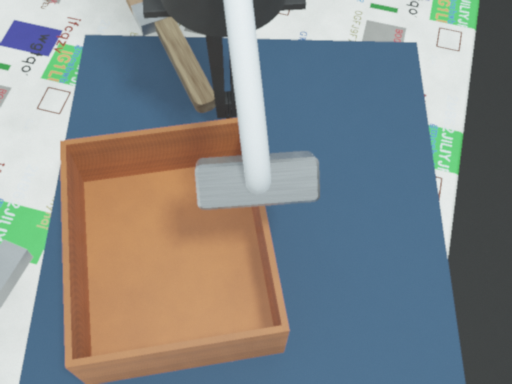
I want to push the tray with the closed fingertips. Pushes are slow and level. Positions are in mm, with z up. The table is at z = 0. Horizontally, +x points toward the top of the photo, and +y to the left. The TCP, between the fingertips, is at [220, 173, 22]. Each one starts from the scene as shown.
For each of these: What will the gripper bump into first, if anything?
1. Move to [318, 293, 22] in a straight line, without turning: Nothing
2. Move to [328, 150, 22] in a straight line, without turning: Nothing
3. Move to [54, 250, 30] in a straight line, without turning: The tray
